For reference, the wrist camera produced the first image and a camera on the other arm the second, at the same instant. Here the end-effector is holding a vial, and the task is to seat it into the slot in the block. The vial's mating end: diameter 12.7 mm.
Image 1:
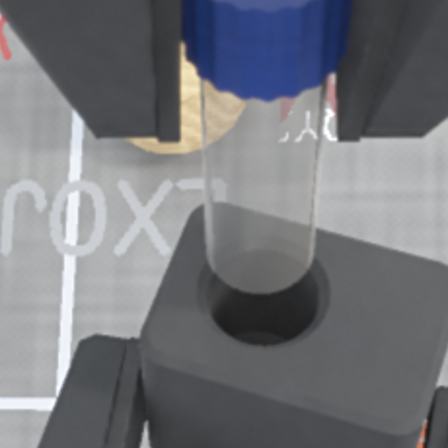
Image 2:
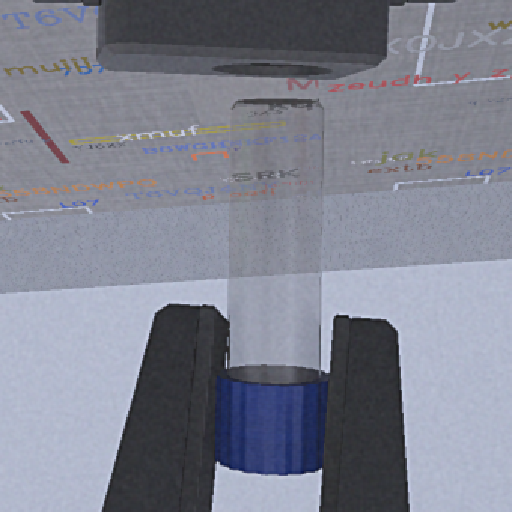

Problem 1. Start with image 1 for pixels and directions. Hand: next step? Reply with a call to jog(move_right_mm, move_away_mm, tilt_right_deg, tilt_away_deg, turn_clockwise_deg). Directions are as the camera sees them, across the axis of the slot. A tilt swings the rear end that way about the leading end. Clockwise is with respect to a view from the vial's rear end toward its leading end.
jog(0.7, -3.0, 1, 0, 0)
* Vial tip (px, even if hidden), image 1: (259, 252)
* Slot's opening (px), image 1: (263, 291)
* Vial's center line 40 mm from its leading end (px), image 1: (265, 14)
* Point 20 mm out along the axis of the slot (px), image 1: (269, 193)
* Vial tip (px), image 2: (277, 101)
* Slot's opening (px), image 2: (272, 70)
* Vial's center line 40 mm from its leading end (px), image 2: (273, 395)
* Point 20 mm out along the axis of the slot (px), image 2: (267, 221)
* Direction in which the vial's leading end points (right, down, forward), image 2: [0.01, -1.00, -0.04]
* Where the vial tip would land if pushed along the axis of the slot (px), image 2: (278, 72)
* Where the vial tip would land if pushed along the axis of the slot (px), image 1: (258, 270)
